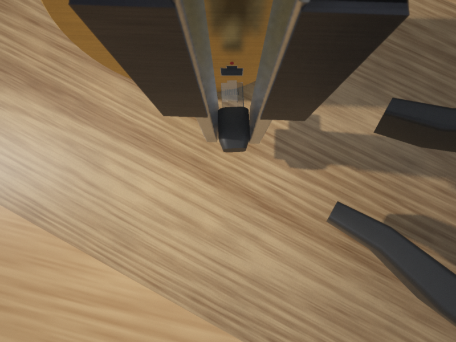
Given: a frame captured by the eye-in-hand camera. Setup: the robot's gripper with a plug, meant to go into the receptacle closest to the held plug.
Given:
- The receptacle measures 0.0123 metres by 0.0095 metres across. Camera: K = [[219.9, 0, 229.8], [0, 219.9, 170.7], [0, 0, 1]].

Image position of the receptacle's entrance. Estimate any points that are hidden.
(231, 71)

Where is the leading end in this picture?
(231, 85)

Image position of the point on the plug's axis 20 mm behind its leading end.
(233, 120)

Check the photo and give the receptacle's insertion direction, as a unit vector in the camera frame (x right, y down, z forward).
[0.01, -0.99, 0.11]

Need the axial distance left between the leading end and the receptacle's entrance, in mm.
10.9

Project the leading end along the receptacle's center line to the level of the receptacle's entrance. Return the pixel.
(232, 66)

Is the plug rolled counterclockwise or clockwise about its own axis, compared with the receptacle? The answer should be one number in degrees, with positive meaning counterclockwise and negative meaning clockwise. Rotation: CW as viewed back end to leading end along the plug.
0

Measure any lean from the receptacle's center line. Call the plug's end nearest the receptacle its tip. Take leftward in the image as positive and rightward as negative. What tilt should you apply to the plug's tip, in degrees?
-3°

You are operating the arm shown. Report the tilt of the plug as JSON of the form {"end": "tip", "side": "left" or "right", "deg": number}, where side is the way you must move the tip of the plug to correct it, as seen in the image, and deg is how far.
{"end": "tip", "side": "right", "deg": 3}

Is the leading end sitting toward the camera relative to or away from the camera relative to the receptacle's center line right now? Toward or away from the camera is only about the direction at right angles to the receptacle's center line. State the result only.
Toward

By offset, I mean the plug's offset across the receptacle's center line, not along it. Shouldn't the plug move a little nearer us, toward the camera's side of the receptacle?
No

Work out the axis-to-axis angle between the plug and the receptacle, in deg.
3
